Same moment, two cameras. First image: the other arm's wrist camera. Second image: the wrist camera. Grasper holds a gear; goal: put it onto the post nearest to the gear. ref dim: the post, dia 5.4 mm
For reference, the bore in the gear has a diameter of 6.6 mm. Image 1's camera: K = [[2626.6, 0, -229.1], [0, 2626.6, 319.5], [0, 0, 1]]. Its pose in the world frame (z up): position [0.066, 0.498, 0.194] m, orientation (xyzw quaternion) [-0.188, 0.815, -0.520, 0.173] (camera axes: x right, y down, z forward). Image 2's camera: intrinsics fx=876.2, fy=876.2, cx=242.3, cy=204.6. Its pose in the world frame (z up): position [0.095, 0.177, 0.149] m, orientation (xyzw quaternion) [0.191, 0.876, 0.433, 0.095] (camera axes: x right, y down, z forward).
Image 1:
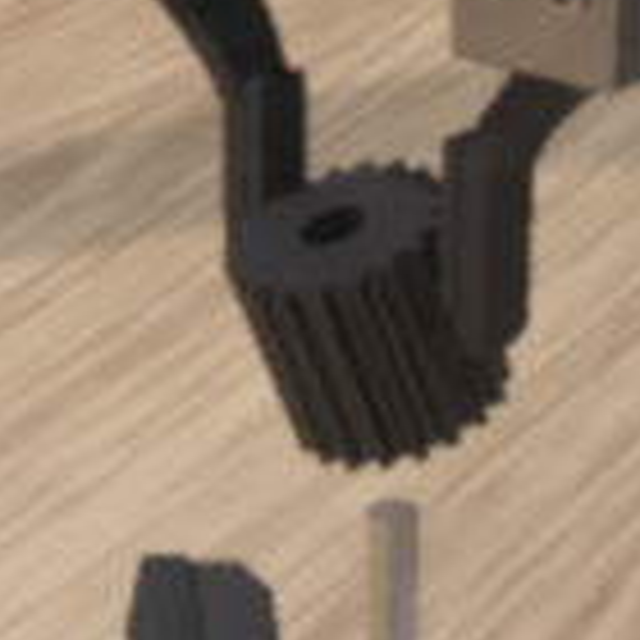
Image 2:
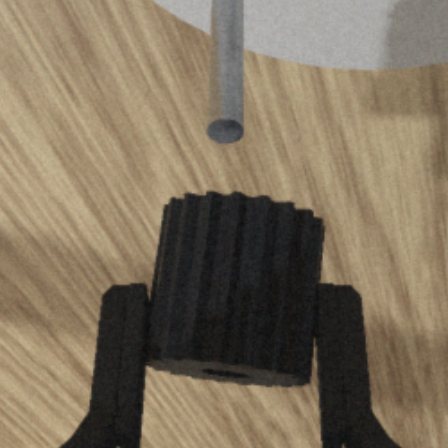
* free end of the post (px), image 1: (393, 510)
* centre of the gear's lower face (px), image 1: (401, 399)
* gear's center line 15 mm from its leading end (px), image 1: (354, 279)
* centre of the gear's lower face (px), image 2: (244, 217)
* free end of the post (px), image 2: (225, 131)
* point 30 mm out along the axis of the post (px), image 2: (222, 309)
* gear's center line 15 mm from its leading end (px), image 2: (231, 325)
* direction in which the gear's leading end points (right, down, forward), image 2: [0.12, -0.95, 0.30]
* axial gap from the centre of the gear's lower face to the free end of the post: 14.3 mm
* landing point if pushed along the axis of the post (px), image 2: (244, 140)
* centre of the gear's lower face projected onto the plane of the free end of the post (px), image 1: (400, 526)
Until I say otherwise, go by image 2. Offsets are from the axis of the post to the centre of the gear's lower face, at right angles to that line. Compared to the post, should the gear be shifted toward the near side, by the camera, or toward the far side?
Toward the near side, 2.0 mm.
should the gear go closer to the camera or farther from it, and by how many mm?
closer to the camera, 2.0 mm
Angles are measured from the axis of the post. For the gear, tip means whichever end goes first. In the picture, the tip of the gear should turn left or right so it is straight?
left
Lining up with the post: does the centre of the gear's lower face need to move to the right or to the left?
left
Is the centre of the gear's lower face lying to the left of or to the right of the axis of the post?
right
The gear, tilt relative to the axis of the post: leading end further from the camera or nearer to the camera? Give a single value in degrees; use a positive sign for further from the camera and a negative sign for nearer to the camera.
-20
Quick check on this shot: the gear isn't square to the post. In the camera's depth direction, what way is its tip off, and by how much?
Toward the camera, 20°
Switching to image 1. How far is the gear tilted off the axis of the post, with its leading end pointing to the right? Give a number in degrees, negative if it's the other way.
+18
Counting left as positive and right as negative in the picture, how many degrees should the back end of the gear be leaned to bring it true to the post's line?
-18°
